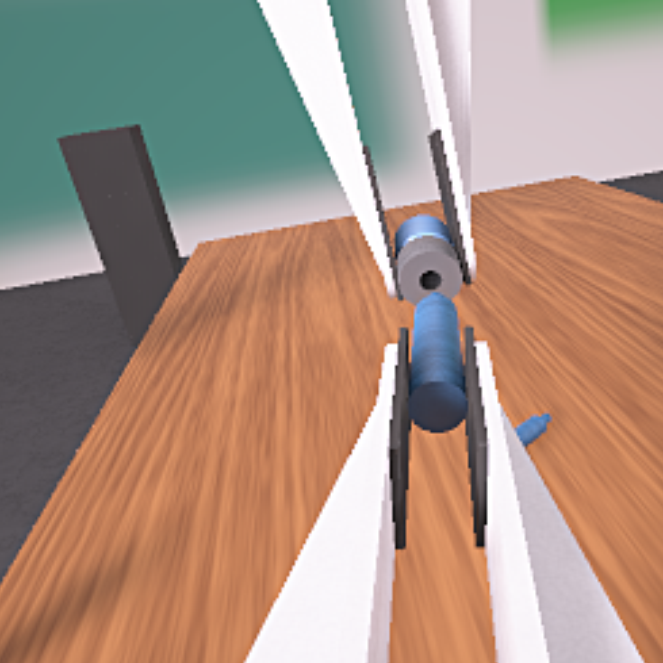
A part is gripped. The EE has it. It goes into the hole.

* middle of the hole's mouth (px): [430, 280]
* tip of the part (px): [435, 301]
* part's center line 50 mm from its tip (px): [437, 407]
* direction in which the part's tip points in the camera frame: [-0.01, -0.49, 0.87]
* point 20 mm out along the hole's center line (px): [439, 322]
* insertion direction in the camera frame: [-0.11, -0.60, 0.79]
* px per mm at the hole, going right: 3.9
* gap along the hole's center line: 6.7 mm
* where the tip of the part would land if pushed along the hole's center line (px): [433, 287]
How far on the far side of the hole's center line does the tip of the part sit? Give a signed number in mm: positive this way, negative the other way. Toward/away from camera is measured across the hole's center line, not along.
2.2
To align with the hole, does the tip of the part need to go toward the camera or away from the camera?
toward
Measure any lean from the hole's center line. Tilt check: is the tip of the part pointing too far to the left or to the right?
right
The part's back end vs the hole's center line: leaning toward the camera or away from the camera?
toward
